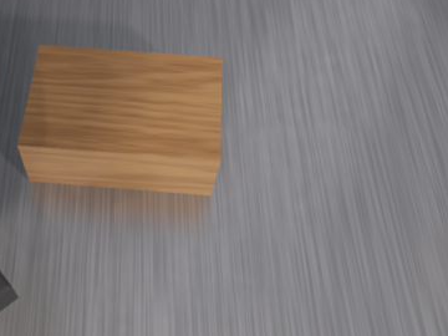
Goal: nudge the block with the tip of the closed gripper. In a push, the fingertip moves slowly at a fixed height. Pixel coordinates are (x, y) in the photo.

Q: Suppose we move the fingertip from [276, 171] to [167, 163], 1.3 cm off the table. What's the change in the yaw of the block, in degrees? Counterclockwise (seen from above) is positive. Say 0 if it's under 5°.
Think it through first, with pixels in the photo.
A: In the photo, it goes mostly left.
The center of mass is at [124, 119].
The push's line passes below the center of mass.
Pushing left, below the center of mass, turns it clockwise.
Answer: -20
